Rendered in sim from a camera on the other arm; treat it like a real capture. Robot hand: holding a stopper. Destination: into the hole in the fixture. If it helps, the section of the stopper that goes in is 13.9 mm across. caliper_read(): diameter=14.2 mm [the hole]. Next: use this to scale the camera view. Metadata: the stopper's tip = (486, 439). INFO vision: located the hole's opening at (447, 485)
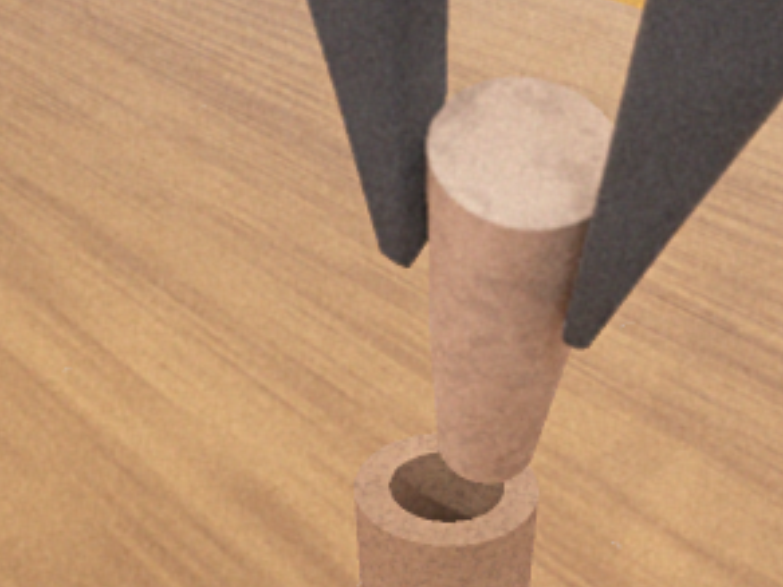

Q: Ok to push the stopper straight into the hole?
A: Not yet. Swing the stopper's tail end 25.6° away from the camera, pivoting on its leading end. Move the stopper 4.6 mm left and 1.9 mm away from the camera. Then push it straight in.

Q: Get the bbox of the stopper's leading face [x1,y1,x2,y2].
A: [437, 396, 535, 483]

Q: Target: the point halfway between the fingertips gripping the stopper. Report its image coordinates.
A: (500, 279)

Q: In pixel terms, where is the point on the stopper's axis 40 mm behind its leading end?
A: (521, 186)

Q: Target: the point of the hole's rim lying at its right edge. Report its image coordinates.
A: (504, 487)

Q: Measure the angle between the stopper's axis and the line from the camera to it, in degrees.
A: 29.8°

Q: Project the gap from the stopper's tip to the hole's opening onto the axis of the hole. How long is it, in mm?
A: 8.5 mm

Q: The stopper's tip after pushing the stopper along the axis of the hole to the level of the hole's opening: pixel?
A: (484, 496)

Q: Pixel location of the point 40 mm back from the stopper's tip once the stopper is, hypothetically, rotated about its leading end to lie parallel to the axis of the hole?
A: (504, 64)
